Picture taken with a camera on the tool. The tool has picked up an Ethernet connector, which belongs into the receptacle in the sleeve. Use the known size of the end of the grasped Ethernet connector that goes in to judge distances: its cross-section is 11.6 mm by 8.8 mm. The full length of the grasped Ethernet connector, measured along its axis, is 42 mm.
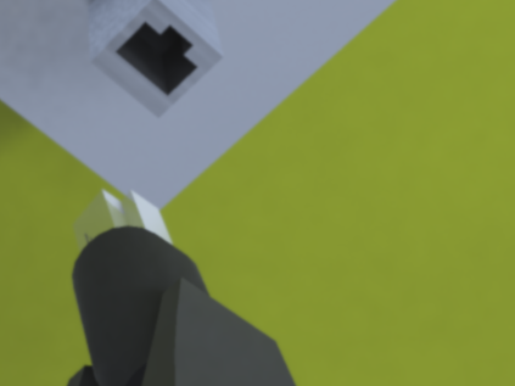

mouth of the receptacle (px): [156, 59]
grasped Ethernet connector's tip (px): [118, 227]
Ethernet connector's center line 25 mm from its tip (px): [150, 319]
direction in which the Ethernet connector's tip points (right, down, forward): [-0.11, -0.54, 0.83]
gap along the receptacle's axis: 39.7 mm
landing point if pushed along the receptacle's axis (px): [109, 90]
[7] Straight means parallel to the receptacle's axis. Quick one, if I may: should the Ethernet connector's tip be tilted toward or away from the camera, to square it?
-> Toward
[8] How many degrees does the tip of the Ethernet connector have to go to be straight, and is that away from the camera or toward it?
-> 7°, toward the camera
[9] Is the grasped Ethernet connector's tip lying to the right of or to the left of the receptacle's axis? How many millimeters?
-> left, 8.3 mm
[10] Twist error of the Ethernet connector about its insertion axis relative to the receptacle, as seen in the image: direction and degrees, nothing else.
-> counterclockwise 3°
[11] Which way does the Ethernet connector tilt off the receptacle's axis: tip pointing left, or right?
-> left
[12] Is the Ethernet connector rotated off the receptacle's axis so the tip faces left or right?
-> left
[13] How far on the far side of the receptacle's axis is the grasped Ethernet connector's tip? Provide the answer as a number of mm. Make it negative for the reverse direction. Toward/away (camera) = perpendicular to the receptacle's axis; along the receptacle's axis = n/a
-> 4.4
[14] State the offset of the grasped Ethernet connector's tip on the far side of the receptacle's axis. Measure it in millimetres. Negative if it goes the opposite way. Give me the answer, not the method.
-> 4.4
